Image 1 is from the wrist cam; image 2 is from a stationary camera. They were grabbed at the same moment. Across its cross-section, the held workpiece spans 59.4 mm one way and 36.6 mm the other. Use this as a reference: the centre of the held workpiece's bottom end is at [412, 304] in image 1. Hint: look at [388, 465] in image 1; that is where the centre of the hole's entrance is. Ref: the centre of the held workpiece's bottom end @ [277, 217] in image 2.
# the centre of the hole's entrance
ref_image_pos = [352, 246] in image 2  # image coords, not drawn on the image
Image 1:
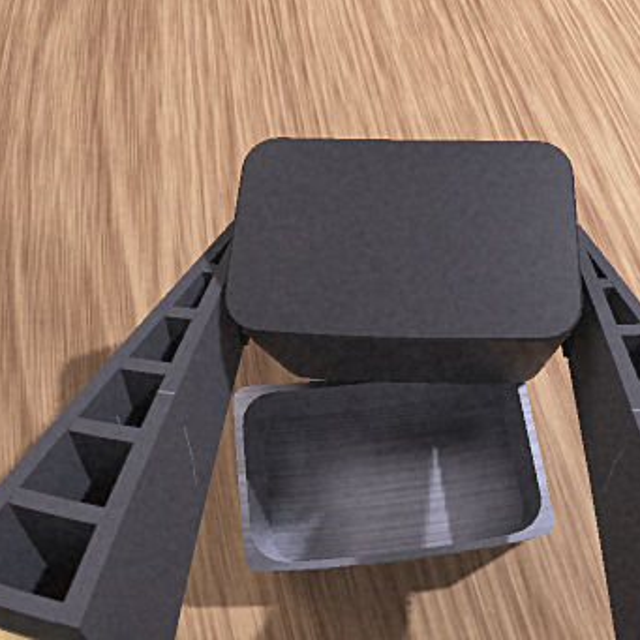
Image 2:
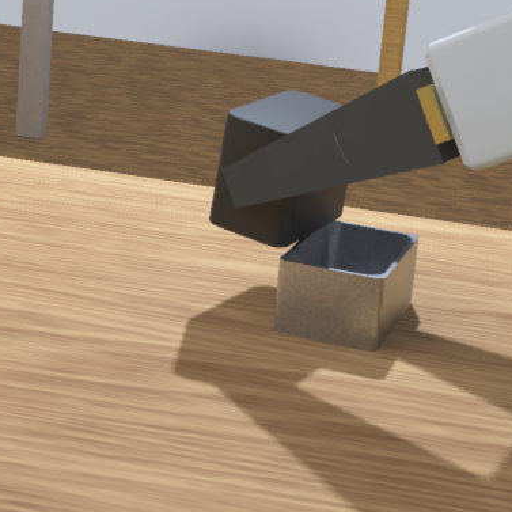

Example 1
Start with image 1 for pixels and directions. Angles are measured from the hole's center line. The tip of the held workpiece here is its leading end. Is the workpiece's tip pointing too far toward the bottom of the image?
No
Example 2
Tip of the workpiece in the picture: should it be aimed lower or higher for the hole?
lower
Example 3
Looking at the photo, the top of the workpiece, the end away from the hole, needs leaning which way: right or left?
right
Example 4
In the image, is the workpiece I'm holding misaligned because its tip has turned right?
Yes
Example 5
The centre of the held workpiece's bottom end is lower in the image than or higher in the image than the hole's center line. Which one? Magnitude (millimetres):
Higher, 36.8 mm
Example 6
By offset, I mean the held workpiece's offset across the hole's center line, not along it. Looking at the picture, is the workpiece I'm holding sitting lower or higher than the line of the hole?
higher
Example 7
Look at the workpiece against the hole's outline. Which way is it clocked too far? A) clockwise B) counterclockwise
A
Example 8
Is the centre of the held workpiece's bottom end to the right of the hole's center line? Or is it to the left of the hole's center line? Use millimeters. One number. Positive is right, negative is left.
4.7
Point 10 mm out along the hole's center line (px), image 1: [387, 458]
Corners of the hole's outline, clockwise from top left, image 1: [240, 394], [512, 362], [547, 526], [253, 563]
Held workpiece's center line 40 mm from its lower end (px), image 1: [404, 246]
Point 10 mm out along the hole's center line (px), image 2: [355, 223]
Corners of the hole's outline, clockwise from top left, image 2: [283, 258], [327, 219], [415, 235], [381, 277]
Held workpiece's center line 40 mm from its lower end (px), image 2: [294, 127]
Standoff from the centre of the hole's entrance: 3.1 mm
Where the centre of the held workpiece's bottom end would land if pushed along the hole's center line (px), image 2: [276, 225]
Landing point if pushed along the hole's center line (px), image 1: [412, 309]
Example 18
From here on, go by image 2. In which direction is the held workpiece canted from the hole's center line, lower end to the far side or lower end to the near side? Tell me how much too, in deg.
Far side, 5°
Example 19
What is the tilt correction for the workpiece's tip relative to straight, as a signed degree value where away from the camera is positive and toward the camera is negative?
-5°
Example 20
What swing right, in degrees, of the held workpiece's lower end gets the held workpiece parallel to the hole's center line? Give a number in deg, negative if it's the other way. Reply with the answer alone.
5
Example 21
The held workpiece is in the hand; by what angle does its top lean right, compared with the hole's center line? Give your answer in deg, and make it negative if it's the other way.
5
